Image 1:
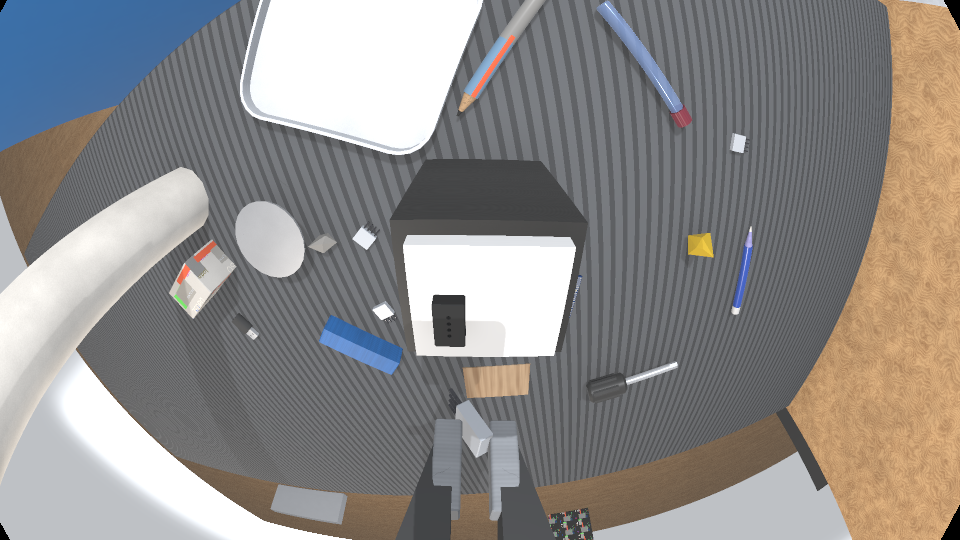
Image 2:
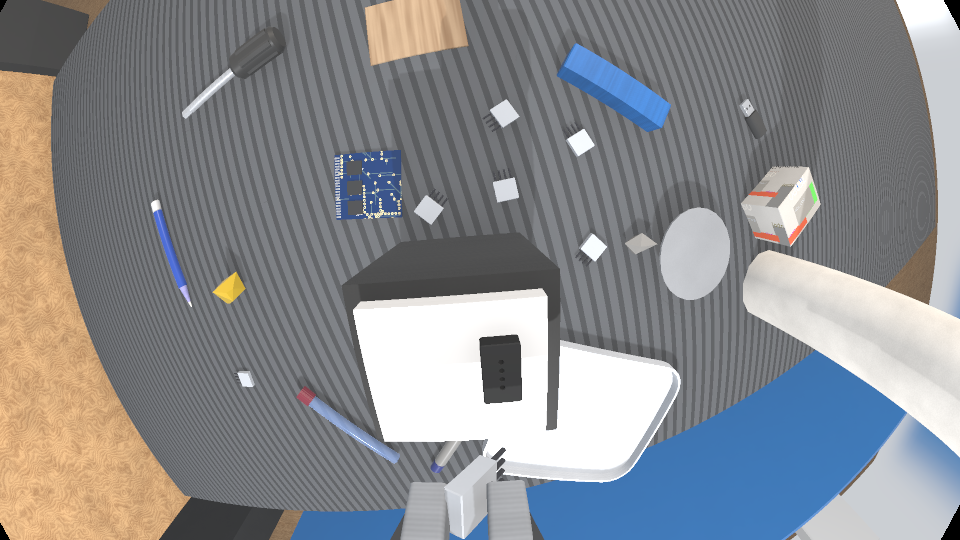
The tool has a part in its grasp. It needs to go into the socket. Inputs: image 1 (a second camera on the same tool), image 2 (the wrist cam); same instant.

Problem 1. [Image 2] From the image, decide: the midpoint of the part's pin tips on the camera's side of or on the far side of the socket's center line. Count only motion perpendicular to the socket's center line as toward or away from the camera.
far side
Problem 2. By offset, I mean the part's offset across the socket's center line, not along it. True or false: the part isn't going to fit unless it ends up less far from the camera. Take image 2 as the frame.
True
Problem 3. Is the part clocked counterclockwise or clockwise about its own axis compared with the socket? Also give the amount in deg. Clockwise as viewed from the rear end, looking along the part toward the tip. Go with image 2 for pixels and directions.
2° clockwise
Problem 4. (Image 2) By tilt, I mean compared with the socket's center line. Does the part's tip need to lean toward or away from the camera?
It needs to lean toward the camera.
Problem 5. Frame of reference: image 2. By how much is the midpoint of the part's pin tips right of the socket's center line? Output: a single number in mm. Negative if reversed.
-3
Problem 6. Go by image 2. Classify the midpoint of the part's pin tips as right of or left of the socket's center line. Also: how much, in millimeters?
3 mm left
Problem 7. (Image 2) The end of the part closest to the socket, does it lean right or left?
It leans right.
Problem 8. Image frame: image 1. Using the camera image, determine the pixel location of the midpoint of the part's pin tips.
[450, 397]
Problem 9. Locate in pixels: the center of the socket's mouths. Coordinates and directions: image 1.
[449, 327]
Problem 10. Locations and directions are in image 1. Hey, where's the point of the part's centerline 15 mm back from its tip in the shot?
[473, 432]
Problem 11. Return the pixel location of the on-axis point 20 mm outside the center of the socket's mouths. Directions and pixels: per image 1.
[445, 361]
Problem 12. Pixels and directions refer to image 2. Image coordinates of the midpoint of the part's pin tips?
[502, 465]
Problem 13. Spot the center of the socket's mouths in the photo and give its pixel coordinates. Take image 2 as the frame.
[501, 375]
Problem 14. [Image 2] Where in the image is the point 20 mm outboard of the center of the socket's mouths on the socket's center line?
[507, 409]
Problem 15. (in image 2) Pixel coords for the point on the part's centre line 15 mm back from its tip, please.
[469, 499]
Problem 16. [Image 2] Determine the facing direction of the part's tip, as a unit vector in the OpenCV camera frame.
[0.54, -0.09, 0.84]
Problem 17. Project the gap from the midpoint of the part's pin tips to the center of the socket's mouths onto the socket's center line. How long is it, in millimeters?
40 mm
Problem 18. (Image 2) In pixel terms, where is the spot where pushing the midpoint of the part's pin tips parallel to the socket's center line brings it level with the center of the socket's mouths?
[494, 383]
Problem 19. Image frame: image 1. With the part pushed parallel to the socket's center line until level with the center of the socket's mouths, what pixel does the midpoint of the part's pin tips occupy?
[455, 321]
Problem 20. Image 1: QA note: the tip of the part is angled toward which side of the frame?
Left
